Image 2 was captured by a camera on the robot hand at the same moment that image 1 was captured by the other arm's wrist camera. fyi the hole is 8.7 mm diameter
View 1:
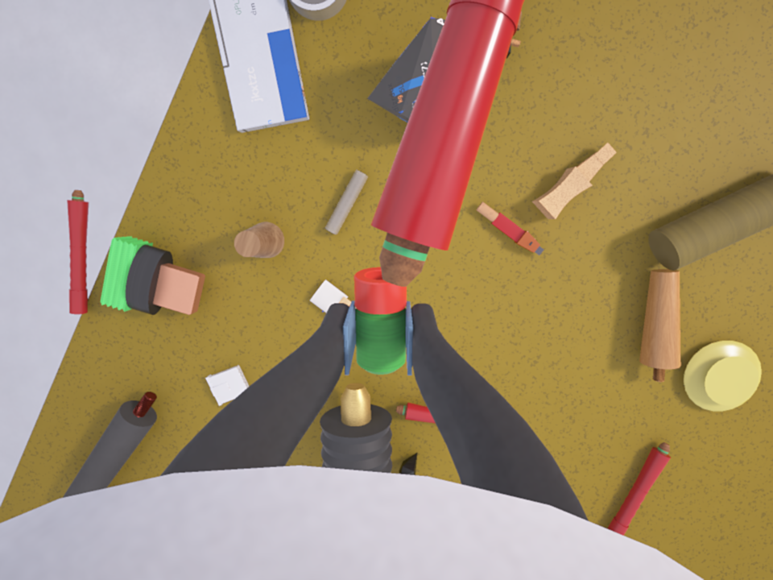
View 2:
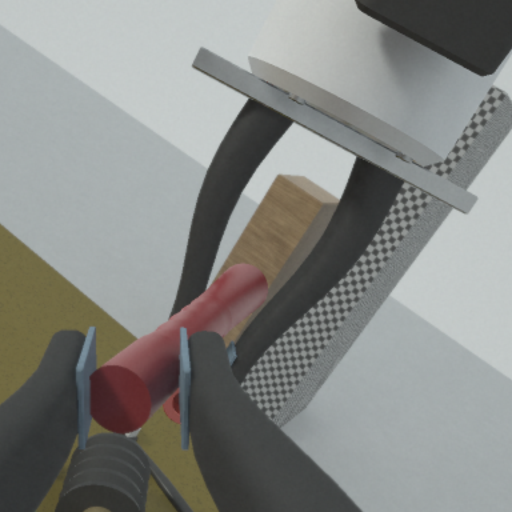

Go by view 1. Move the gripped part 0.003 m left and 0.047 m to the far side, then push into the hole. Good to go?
Not yet. Swing the gripped part's tail end 18° left and 9° to the near side, pivoting on its tip. Then make that move, and push it straight in.
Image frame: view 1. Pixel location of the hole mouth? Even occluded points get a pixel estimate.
(380,274)
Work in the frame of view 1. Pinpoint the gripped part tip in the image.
(394,282)
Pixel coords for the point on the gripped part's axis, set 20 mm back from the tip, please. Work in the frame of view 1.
(432,167)
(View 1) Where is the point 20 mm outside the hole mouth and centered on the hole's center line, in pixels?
(379,204)
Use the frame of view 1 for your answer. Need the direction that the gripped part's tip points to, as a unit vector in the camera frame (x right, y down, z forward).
[-0.31, 0.93, 0.19]
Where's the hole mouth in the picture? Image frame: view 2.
(186,403)
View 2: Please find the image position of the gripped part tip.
(250,281)
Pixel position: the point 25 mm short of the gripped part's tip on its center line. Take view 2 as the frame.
(228,301)
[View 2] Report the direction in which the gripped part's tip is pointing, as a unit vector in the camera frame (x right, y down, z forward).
[0.35, -0.24, 0.91]
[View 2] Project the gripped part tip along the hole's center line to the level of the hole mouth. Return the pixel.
(244,271)
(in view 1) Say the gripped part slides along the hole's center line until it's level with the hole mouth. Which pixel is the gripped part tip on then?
(394,355)
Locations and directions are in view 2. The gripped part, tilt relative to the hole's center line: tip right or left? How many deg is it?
19° right
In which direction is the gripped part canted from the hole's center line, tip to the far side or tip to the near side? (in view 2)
far side
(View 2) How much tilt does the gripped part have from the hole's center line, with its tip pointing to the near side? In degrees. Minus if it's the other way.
-5
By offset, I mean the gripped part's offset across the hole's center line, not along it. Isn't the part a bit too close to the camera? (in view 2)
Yes
